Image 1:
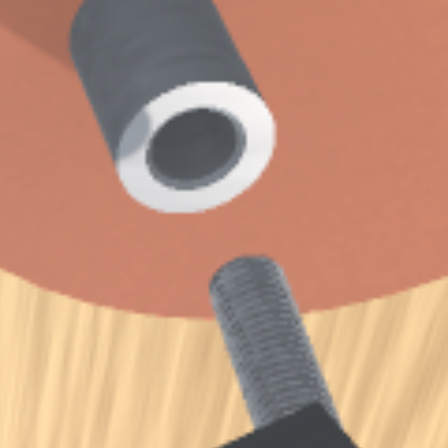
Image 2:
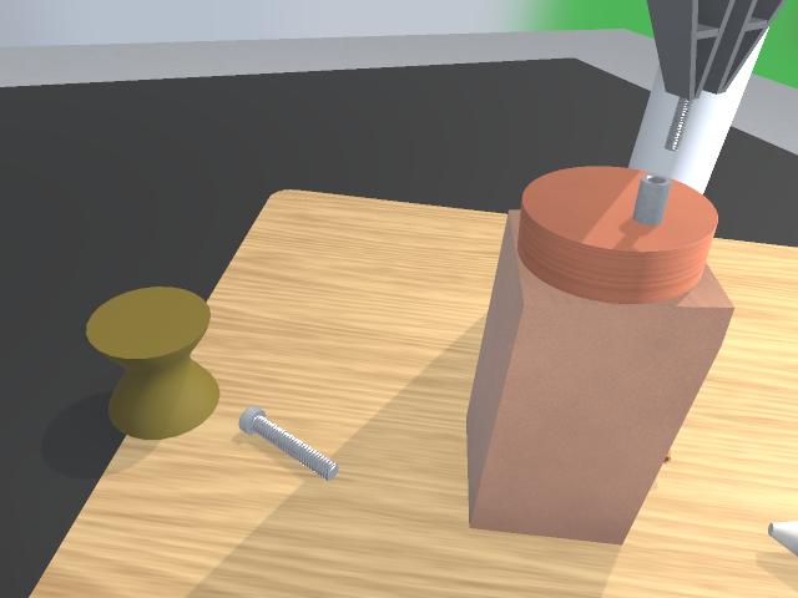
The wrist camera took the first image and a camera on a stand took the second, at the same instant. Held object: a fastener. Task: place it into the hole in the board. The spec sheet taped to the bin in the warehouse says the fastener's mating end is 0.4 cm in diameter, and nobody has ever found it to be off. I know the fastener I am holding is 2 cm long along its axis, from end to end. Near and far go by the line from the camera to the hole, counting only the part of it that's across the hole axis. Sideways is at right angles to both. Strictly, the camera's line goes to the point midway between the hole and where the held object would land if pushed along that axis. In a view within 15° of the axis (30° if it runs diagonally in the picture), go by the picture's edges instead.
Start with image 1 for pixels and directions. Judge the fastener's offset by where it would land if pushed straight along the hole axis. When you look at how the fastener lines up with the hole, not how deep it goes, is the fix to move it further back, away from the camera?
No
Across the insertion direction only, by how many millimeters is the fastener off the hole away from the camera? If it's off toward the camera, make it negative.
+2.4 mm
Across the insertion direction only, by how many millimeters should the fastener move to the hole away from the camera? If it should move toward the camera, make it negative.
-2.4 mm
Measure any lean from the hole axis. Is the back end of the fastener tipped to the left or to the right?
left
